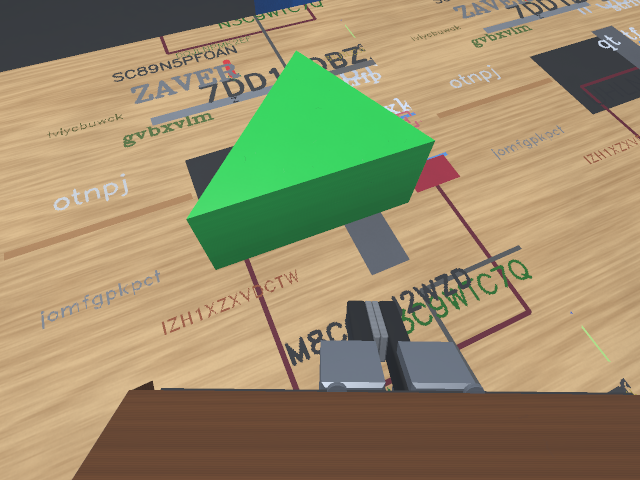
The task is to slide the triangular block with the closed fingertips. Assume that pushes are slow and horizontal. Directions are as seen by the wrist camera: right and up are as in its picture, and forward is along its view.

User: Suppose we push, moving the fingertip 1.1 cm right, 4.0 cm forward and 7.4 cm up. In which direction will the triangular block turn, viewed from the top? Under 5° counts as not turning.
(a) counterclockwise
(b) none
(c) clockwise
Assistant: a
